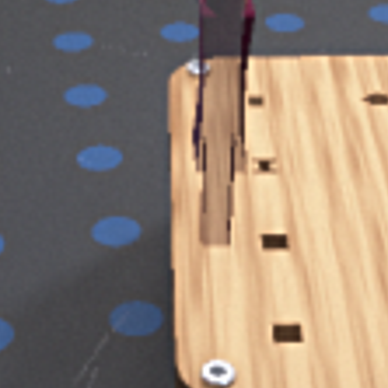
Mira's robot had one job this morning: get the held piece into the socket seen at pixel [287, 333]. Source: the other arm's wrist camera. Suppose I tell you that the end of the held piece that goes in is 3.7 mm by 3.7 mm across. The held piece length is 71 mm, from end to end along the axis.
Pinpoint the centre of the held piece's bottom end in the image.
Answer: (215, 238)

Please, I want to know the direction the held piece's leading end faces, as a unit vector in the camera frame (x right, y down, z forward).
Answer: [-0.01, 0.89, 0.46]

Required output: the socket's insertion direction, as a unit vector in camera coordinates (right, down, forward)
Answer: [0.02, 0.90, 0.43]

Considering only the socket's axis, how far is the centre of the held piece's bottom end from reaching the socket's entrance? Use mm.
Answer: 15.7 mm

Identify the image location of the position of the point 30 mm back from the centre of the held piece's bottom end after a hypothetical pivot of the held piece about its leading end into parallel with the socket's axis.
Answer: (215, 42)

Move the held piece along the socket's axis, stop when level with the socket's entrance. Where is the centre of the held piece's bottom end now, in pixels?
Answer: (214, 331)

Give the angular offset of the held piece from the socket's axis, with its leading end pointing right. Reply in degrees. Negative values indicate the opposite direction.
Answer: -2.0

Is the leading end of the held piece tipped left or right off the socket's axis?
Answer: Left

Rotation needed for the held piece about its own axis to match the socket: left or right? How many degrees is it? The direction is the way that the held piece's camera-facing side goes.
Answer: Can't tell exactly from this view: probably between 15.0° left and 32.0° right. I'd look again from closer, or from another side.

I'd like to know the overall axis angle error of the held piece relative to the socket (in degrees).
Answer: 2.6°
